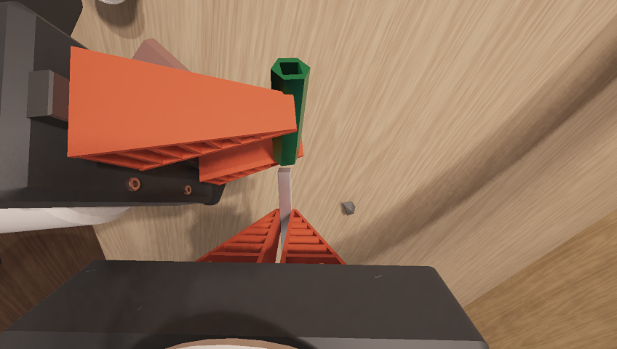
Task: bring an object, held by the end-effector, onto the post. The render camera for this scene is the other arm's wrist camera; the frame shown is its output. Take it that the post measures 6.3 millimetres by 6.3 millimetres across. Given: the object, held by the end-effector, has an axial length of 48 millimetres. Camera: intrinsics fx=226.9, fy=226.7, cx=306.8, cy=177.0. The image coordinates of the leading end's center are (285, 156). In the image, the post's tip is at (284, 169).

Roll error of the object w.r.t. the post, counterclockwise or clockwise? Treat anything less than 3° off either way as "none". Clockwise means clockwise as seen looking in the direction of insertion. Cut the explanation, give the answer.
counterclockwise
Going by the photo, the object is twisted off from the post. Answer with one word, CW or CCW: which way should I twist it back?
CW
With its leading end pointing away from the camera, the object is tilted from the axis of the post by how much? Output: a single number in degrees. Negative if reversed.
+33
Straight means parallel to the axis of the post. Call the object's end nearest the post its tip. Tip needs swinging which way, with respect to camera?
Toward the camera.
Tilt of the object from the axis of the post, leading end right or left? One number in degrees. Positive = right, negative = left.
-3
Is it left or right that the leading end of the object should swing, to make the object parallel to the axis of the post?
right
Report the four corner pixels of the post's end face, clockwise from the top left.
(279, 167), (291, 167), (290, 172), (277, 172)
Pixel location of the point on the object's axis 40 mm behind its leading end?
(289, 88)
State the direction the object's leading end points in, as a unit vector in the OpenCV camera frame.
[-0.11, 0.53, 0.84]
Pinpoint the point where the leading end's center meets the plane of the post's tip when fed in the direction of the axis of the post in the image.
(286, 168)
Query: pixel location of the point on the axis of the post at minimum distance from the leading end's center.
(283, 157)
